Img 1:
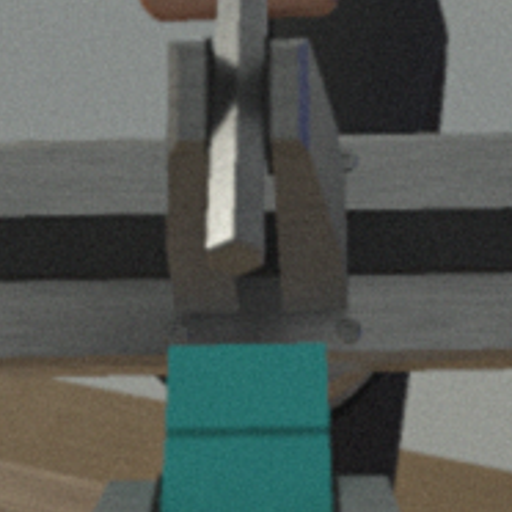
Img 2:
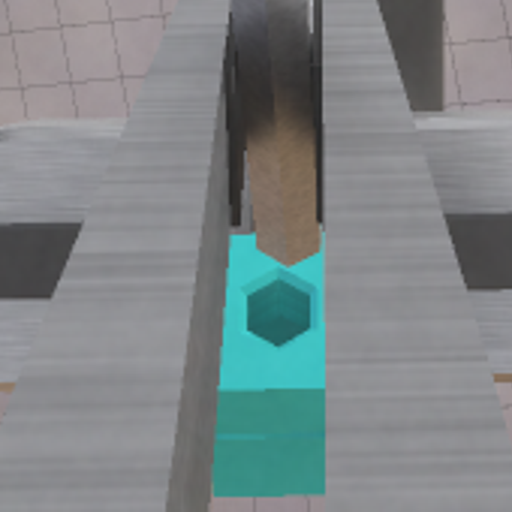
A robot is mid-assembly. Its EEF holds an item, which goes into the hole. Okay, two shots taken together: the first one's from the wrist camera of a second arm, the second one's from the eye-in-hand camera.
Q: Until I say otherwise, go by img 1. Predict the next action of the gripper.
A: Roll the item 3° anticlockwise, as seen from its back end. Move the item 2 mm to the right and 3 mm toward the viewer. Then guide it straight in.

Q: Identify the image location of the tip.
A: (235, 259)

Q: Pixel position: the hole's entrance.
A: (250, 389)

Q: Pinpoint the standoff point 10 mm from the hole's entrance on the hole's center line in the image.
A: (250, 312)

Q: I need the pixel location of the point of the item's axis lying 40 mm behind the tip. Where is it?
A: (241, 21)

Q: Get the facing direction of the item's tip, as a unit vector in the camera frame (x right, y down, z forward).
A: [0.00, 0.74, -0.68]

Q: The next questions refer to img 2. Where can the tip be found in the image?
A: (290, 235)

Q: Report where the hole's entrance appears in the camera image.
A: (278, 308)

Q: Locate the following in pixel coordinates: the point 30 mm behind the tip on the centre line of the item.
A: (275, 55)

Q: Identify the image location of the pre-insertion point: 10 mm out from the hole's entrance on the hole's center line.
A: (274, 259)

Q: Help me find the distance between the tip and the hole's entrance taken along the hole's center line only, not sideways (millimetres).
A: 20 mm

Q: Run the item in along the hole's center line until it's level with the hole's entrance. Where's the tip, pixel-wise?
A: (296, 334)

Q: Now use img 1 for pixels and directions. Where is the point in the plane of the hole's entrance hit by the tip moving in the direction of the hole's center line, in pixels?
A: (233, 404)

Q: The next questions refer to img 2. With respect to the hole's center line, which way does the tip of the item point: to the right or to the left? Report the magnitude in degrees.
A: Right, 1°
